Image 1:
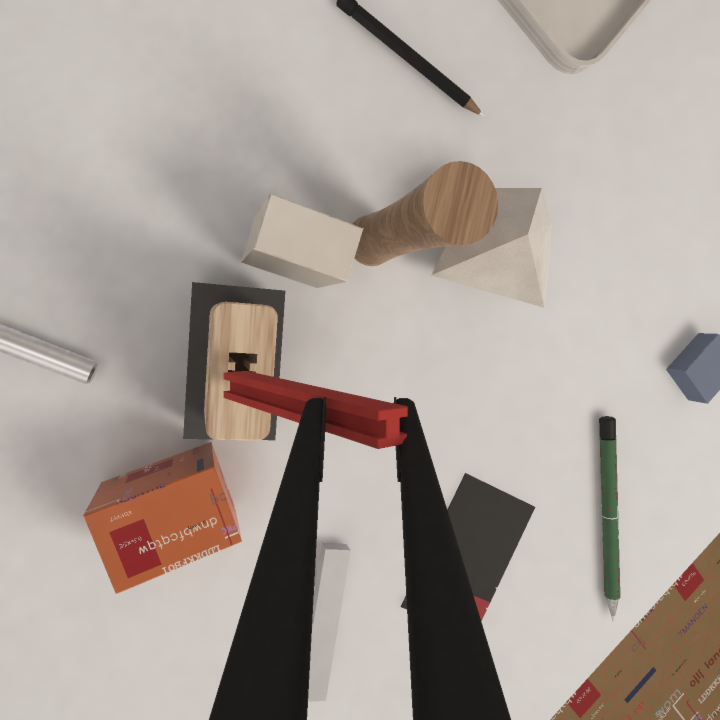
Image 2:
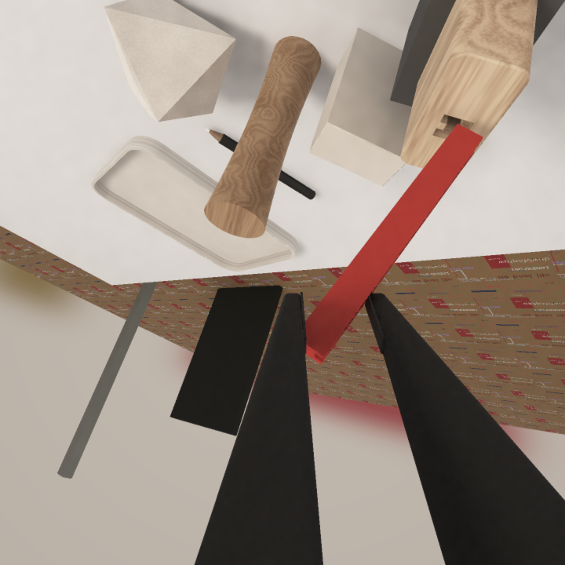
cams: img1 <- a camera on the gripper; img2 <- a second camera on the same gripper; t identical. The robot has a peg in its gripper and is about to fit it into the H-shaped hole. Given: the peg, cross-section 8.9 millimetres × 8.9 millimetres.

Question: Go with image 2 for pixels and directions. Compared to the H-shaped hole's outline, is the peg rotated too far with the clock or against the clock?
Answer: against
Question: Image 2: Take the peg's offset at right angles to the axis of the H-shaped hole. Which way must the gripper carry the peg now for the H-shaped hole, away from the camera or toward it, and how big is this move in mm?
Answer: Away from the camera, 4.4 mm.
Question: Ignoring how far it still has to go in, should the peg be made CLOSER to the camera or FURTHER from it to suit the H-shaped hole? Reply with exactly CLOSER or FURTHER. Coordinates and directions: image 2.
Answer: FURTHER
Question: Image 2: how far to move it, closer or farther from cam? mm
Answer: farther, 4.4 mm
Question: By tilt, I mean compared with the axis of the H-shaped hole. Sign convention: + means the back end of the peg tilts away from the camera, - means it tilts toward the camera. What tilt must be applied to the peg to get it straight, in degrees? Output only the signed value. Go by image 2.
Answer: +6
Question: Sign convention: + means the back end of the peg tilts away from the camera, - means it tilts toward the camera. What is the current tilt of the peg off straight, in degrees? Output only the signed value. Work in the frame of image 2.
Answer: -6
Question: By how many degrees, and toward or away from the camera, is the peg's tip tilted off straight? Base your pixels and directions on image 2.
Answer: 6 degrees, away from the camera.
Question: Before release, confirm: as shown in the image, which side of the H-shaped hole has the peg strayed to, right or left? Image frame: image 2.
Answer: Right
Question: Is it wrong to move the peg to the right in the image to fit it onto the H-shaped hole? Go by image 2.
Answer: Yes
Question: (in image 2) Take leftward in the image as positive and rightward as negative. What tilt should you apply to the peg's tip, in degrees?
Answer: 20°
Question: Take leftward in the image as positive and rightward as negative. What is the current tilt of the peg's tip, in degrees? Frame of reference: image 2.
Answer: -20°
